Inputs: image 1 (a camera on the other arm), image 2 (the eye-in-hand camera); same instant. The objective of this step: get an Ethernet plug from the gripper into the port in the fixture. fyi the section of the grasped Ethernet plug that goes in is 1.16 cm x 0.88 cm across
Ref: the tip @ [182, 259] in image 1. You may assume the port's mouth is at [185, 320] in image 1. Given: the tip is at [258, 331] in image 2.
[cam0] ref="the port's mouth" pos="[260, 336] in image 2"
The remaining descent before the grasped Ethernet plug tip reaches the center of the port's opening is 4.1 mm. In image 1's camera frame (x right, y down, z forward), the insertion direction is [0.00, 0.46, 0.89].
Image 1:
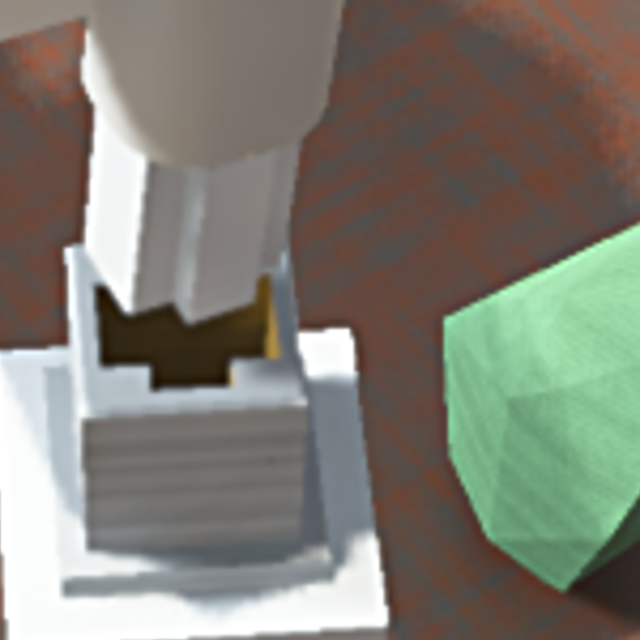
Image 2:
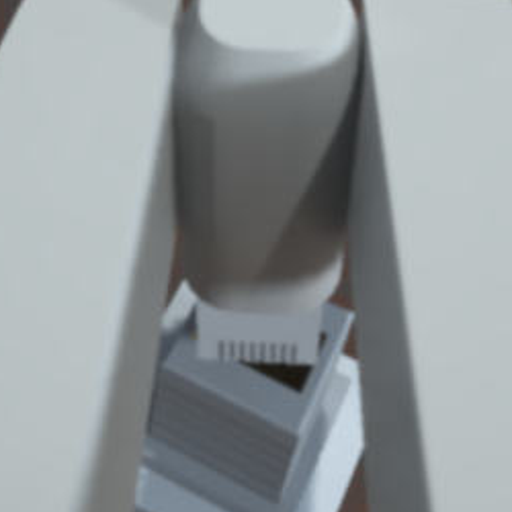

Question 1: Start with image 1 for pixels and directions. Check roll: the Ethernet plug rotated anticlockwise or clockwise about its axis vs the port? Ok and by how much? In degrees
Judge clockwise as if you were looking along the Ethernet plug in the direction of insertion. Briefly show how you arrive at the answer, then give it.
Across its tip, its midline runs from [106, 283] to [258, 235]
Matched to the port, that would run from [97, 259] to [267, 259]
So it's rolled about 23° anticlockwise
Answer: Anticlockwise, 23 deg

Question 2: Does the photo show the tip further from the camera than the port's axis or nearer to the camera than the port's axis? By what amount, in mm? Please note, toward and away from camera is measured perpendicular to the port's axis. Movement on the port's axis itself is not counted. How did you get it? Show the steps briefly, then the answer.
Image 1: tip at [182, 259], port at [185, 320]
Image 2: tip at [258, 331], port at [260, 336]
Let g be the gap along the axis, d the offset away from image 1's camera, and s the offset to the right in image 1
s ≈ -0.2 mm
In image 1 it looks 4.1 mm out along the axis: 0.63 g + 0.78 d = 4.1
In image 2 it looks 0.4 mm out along the axis: 0.5 g - 0.83 d + 0.25 s = 0.4
Solving: g = 4.1 mm, d = 1.9 mm
Answer: Further, 1.9 mm

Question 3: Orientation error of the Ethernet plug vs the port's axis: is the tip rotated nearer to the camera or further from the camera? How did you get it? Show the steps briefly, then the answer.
Tip at [182, 259]
20 mm back along its center line: [211, 31]
If it were straight, that would be at [184, 48]
The difference has a component of 17.6 px further from the camera
At about 12.13 px/mm, that's 17.6 / 12.13 = 1.5 mm
Its top leans asin(1.5 / 20) = 4° that way, so its tip points nearer to the camera
Answer: Nearer

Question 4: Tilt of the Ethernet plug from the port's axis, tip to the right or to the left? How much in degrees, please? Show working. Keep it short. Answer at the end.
Tip at [182, 259]
20 mm back along its center line: [211, 31]
If it were straight, that would be at [184, 48]
The difference has a component of 26.6 px to the right
At about 16.04 px/mm, that's 26.6 / 16.04 = 1.7 mm
Its top leans asin(1.7 / 20) = 5° that way, so its tip points to the left
Answer: Left, 5 deg
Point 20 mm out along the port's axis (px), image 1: [187, 117]
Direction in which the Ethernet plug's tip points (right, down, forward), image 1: [-0.08, 0.52, 0.85]
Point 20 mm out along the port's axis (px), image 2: [288, 225]
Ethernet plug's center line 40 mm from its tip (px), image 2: [268, 75]
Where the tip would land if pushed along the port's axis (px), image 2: [253, 352]
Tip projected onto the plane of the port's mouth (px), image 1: [182, 299]

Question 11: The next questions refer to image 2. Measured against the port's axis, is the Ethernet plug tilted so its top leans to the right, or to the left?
Left
